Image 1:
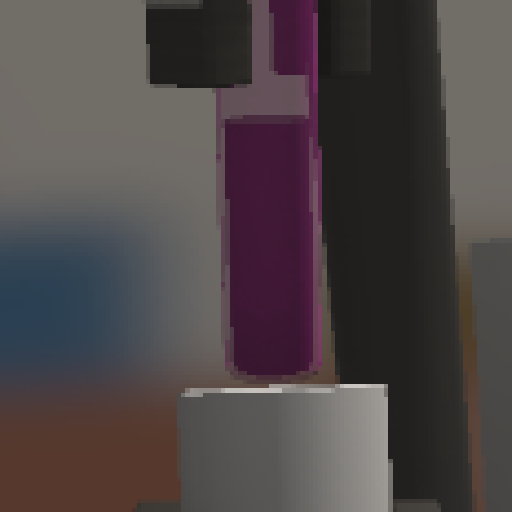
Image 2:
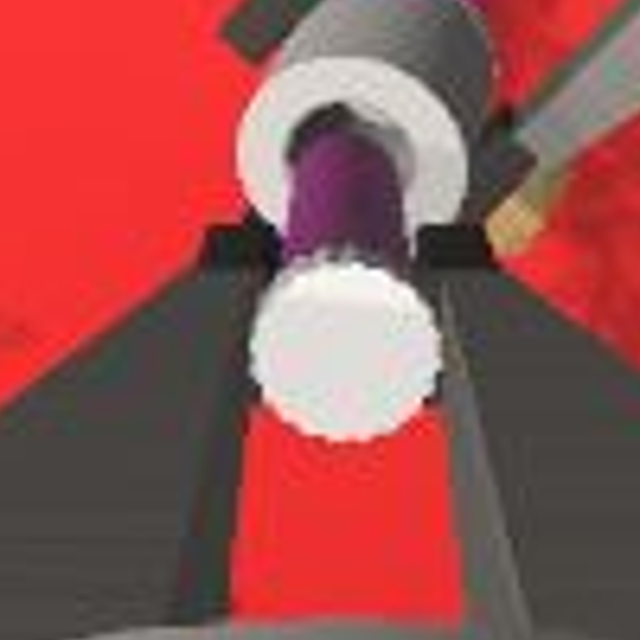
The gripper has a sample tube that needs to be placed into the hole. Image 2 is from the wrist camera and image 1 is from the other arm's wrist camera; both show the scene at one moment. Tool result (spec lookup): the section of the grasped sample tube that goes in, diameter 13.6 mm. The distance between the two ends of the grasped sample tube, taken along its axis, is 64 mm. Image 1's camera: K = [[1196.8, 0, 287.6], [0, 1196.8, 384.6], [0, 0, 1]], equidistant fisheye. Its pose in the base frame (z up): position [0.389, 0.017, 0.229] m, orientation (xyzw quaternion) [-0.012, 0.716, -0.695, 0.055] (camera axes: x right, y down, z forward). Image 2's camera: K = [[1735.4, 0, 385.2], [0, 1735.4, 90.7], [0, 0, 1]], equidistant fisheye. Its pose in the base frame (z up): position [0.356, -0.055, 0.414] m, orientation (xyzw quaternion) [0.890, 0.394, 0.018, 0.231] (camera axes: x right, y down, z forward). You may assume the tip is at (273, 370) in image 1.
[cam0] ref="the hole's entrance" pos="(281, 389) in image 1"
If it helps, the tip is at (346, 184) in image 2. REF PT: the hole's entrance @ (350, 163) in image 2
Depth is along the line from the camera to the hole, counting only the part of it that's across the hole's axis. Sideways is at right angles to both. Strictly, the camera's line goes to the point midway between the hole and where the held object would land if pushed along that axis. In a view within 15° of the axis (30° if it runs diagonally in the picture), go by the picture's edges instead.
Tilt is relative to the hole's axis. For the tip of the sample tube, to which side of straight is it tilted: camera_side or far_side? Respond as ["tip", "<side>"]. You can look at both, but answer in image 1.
["tip", "far_side"]
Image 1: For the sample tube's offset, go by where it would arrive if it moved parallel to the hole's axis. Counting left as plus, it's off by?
1.0 mm
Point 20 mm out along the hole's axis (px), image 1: (276, 246)
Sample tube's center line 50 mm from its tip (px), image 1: (264, 9)
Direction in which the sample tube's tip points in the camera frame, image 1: [0.02, 0.94, 0.33]
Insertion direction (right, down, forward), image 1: [0.04, 1.00, 0.02]
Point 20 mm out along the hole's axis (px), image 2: (317, 241)
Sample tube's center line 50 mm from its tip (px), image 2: (346, 307)
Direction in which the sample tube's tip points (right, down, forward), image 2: [-0.02, -0.18, 0.98]
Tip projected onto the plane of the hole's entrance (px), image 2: (350, 175)
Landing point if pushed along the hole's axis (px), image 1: (274, 389)
